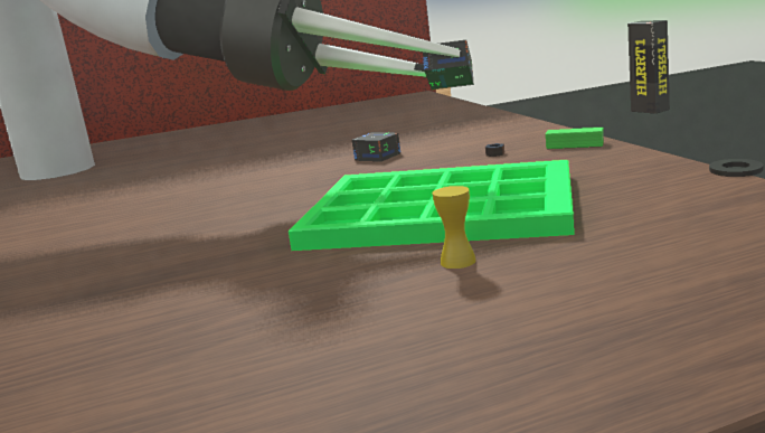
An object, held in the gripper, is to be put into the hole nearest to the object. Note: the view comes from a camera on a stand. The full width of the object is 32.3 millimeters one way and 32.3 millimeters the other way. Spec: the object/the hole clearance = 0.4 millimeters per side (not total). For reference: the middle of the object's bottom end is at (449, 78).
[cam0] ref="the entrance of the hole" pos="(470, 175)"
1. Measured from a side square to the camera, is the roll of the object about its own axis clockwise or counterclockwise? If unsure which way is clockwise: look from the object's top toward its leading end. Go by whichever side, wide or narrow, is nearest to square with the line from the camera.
clockwise
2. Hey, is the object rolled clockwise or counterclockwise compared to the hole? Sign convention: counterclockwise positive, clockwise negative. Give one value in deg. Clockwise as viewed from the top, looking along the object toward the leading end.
2
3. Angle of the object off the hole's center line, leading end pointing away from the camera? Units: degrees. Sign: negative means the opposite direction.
-34
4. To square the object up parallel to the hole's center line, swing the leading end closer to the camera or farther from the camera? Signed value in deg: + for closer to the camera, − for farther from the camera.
-34
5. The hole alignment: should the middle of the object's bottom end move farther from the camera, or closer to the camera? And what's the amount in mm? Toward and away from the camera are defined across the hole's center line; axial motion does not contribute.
Unclear from this view: somewhere between 14.0 mm closer and 1.0 mm farther. A closer look or another angle would help.
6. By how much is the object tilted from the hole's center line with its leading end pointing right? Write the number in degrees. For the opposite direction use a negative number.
-1
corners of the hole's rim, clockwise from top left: (451, 171), (493, 168), (490, 180), (445, 183)
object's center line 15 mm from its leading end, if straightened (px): (447, 57)
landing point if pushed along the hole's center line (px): (459, 176)
